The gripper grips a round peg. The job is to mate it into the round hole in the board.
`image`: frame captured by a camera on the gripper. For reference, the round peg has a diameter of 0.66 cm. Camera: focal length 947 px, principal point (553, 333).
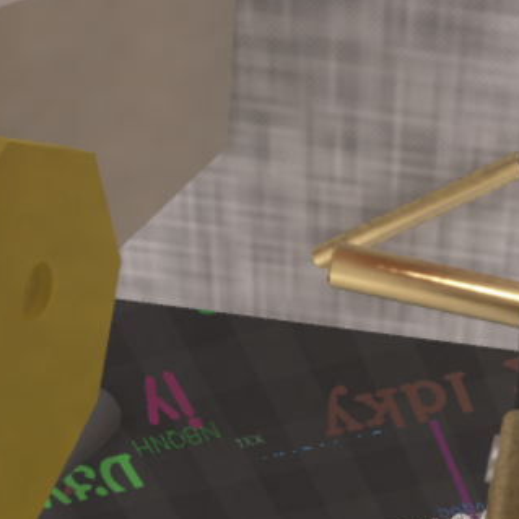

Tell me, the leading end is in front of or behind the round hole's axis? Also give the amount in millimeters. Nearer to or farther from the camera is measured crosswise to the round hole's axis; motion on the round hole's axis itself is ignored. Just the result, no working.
behind, 17.7 mm
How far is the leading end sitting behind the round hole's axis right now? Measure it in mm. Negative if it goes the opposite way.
17.7
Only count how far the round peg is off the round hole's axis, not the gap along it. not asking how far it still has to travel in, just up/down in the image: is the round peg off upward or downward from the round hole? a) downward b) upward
b
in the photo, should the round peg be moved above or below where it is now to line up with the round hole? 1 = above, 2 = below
2
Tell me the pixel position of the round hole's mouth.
(40, 292)
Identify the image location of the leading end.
(332, 263)
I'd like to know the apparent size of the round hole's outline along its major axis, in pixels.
61 px
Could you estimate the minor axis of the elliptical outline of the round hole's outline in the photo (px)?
28 px
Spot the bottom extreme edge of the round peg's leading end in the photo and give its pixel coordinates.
(328, 283)
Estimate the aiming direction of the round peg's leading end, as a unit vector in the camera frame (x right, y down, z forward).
[-0.97, -0.21, -0.08]
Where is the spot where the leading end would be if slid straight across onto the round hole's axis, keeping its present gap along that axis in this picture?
(290, 345)
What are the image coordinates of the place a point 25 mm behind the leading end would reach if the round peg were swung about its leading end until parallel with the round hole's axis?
(507, 302)
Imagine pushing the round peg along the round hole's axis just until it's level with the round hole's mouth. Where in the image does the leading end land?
(118, 216)
